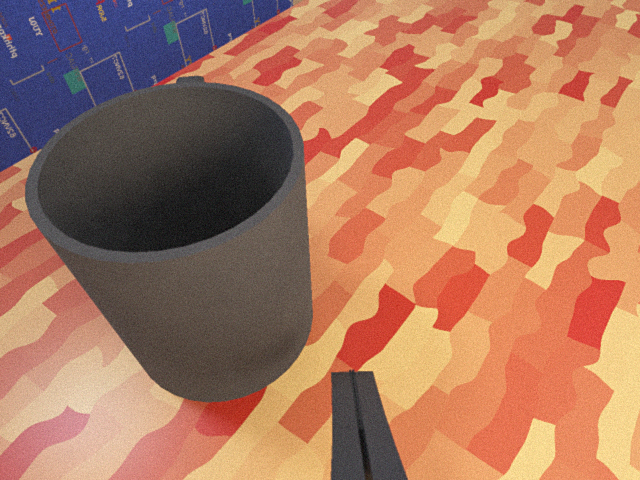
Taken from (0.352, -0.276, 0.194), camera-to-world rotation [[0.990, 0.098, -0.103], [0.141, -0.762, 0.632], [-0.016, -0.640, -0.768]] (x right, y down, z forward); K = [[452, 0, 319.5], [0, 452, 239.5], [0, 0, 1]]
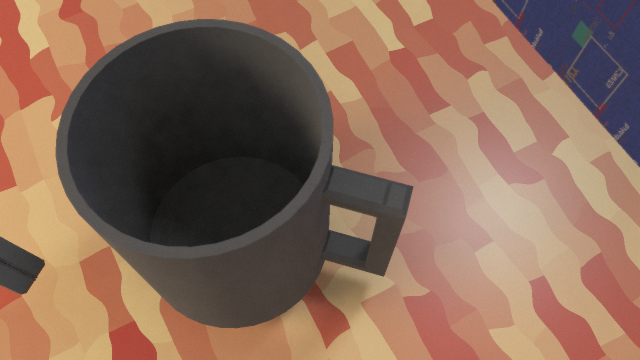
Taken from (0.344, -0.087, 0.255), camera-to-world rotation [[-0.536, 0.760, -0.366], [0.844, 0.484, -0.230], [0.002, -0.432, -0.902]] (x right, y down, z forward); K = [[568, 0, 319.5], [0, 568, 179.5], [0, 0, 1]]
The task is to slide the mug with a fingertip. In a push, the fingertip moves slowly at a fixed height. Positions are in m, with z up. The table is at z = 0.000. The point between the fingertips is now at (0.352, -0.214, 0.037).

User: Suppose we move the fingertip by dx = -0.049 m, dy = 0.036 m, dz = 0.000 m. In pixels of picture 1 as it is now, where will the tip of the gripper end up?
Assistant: (242, 292)

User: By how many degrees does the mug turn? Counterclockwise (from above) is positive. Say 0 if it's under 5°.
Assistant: 0

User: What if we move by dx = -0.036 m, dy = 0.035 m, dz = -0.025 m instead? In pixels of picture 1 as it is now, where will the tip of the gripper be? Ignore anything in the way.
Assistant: (277, 328)

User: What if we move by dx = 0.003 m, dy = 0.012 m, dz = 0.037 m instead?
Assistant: (368, 308)

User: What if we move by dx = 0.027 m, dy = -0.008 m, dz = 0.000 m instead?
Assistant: (430, 426)
